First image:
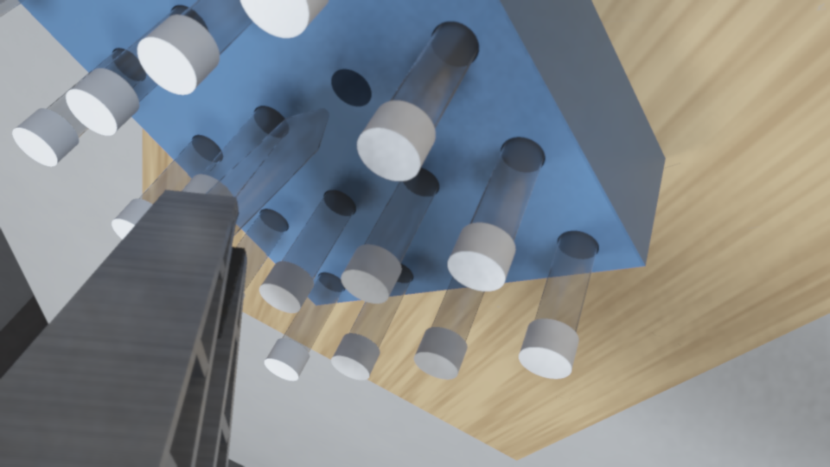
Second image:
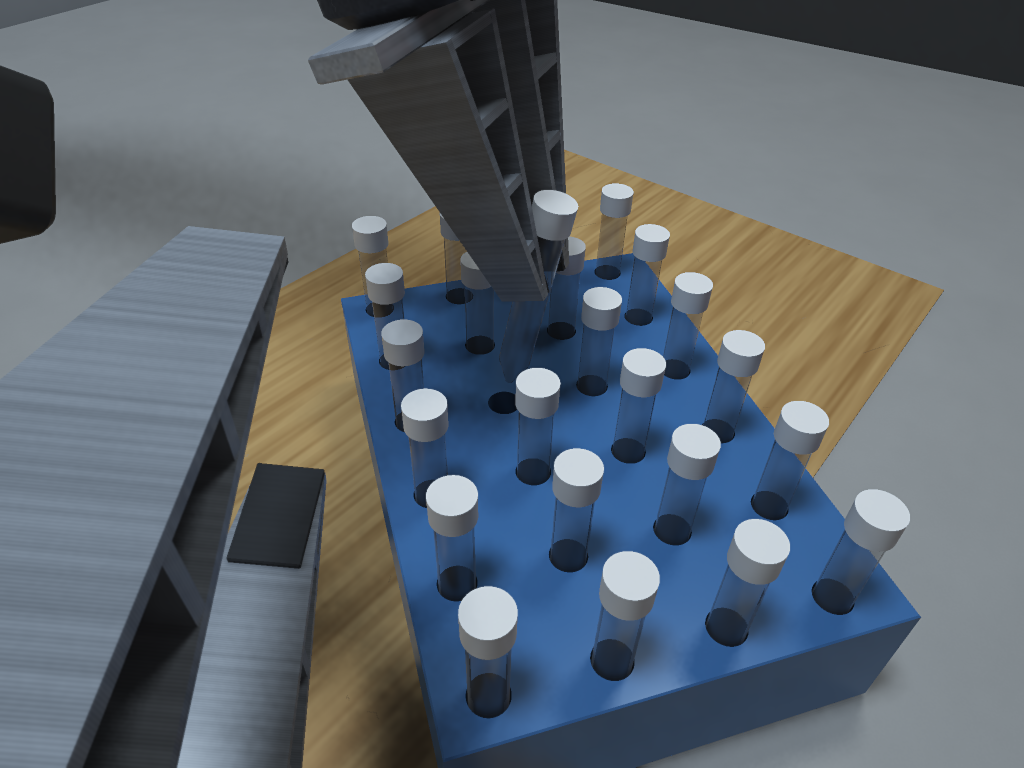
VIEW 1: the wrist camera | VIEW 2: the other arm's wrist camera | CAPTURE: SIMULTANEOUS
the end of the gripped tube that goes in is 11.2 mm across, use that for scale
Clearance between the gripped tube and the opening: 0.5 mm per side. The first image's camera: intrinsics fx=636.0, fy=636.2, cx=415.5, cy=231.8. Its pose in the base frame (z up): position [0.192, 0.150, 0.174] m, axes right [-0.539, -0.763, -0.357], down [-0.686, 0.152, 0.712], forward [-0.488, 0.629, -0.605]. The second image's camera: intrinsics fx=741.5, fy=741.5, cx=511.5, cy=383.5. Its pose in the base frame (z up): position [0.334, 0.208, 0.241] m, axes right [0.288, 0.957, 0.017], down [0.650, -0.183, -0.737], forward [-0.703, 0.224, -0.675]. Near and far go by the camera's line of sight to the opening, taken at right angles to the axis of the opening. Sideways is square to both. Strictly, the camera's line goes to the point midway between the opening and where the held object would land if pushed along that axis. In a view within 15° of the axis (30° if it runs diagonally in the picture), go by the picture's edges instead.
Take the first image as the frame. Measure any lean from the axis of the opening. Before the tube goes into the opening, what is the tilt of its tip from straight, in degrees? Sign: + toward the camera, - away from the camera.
+7°

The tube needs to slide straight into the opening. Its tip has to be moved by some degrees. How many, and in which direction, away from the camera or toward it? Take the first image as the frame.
7 degrees, away from the camera.

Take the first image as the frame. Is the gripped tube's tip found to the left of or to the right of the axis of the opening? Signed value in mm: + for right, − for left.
-2

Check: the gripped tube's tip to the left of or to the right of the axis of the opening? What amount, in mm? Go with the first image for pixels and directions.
Left, 2 mm

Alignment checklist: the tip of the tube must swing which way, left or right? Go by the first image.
left

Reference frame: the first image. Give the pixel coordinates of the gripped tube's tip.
(325, 112)

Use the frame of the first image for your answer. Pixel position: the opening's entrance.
(351, 88)

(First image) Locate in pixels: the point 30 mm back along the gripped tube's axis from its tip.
(249, 185)

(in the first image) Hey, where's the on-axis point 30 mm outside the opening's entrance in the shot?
(299, 159)

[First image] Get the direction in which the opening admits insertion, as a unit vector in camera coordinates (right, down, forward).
[0.36, -0.71, 0.60]

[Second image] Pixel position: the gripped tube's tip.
(509, 380)

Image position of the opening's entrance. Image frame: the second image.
(504, 402)

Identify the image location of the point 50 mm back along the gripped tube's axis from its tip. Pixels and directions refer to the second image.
(538, 267)

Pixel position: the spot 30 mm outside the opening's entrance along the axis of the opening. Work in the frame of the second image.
(505, 340)

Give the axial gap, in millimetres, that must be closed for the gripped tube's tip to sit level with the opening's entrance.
12 mm

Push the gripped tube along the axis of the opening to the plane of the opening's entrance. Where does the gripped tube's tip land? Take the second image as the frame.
(508, 404)

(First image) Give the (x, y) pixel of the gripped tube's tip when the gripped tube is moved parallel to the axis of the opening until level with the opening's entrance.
(344, 85)

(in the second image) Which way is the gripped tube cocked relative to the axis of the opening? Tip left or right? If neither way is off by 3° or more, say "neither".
Left

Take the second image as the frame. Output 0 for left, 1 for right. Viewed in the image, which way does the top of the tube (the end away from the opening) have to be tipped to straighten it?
0
